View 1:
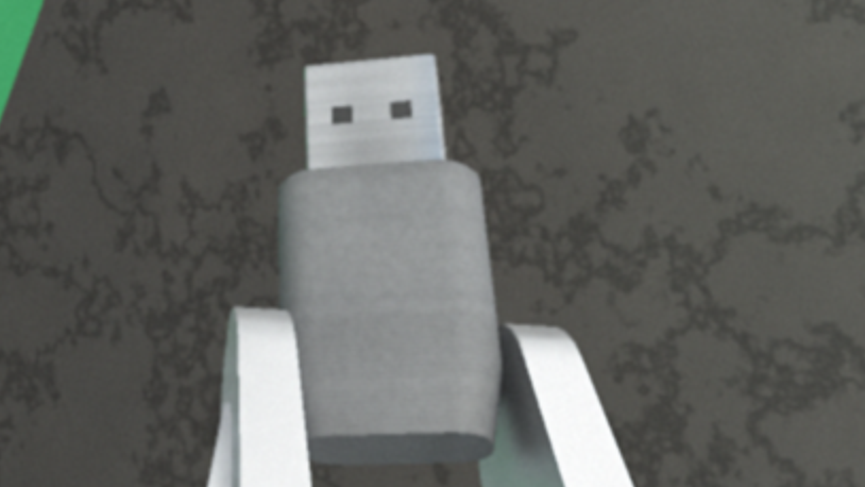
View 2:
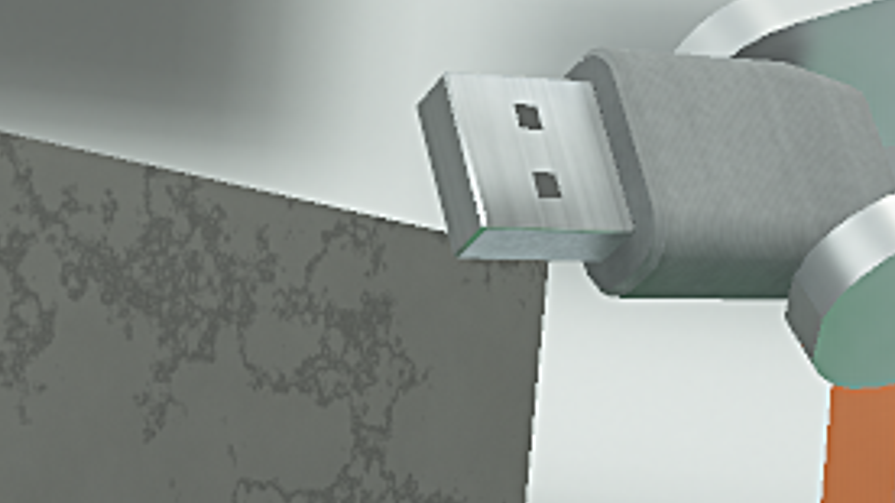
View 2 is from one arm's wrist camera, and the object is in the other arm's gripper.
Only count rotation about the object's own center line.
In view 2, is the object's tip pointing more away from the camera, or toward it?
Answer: Toward

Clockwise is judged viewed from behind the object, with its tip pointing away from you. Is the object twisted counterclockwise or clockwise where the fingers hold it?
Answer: Counterclockwise

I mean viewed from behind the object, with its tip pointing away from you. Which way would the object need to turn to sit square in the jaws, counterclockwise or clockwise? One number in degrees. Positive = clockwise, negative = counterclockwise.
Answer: 17

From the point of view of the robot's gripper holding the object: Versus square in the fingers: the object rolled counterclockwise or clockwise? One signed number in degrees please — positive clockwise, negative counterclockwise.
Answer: -17

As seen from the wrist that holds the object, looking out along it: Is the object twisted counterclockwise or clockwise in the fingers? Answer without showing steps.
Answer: Counterclockwise
